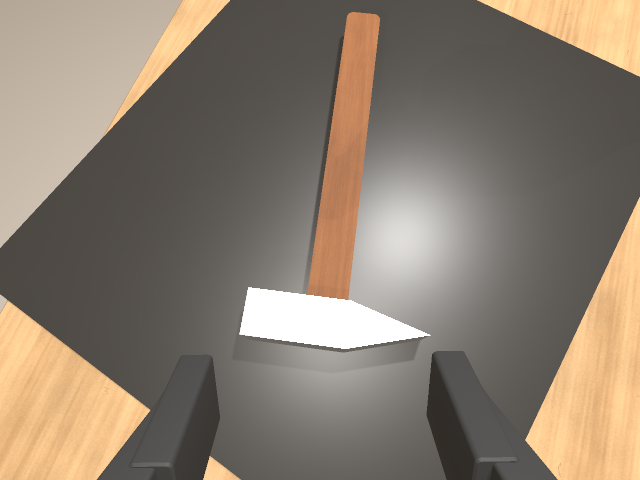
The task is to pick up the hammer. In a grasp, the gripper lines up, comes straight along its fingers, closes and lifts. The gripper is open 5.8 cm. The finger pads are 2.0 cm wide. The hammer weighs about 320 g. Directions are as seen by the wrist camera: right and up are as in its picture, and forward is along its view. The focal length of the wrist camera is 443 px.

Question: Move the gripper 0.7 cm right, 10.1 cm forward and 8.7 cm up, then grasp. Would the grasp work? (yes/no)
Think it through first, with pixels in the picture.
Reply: Open fingertips: [278, 147] and [393, 145]
Their height above the table: 3.6 cm
Way in: clear.
Between the pads: nothing. They close 1.7 cm short of it.
Answer: no
